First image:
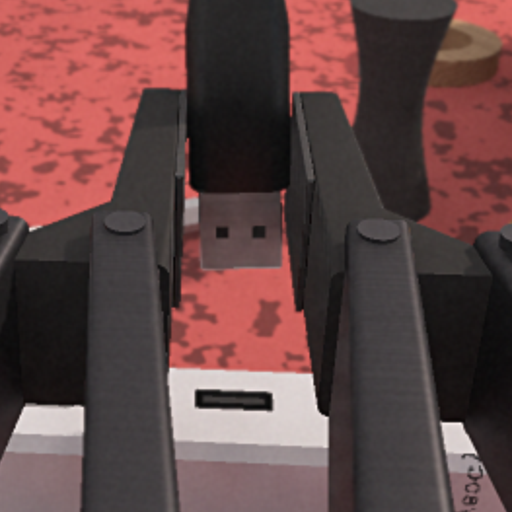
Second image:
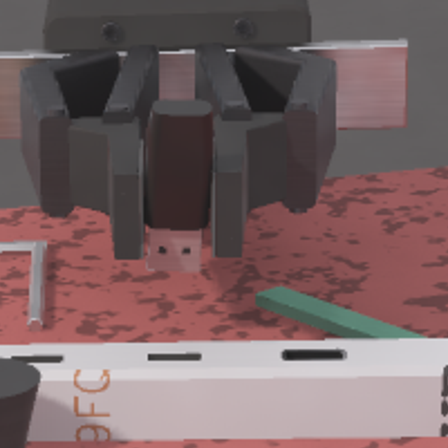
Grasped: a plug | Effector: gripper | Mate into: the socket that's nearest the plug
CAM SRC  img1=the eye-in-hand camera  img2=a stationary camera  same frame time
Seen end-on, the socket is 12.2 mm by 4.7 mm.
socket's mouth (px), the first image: [233, 399]
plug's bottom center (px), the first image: [240, 264]
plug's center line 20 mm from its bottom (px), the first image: [238, 133]
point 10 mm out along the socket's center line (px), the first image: [236, 348]
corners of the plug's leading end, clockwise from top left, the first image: [200, 260], [280, 259], [282, 269], [200, 270]
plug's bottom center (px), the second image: [173, 266]
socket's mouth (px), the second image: [174, 357]
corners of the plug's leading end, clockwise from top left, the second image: [147, 260], [200, 262], [200, 272], [146, 271]
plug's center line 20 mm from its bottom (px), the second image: [177, 190]
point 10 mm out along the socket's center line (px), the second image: [174, 316]
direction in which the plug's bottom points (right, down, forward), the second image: [0.03, 0.80, 0.60]
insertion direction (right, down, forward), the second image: [0.06, 0.92, 0.38]
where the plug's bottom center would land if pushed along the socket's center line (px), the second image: [174, 361]
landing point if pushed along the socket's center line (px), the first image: [233, 387]
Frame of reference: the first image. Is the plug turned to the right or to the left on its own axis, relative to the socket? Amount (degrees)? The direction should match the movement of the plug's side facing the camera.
0°
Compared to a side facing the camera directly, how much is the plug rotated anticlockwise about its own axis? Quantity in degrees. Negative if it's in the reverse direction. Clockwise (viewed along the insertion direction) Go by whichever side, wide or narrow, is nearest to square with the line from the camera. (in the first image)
1
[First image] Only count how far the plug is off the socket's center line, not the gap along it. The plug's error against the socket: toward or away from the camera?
Away
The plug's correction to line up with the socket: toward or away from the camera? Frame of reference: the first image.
Toward
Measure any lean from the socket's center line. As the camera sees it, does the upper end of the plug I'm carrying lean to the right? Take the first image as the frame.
No
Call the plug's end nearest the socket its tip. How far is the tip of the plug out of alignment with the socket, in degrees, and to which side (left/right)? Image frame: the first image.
4 degrees, right
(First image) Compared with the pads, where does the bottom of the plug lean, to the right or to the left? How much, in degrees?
3° right
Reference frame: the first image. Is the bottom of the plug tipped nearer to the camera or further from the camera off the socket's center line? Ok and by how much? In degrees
14° nearer
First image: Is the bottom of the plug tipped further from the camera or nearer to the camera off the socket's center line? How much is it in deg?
14° nearer
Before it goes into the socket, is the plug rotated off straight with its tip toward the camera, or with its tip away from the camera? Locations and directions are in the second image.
It's rotated with its tip away from the camera.
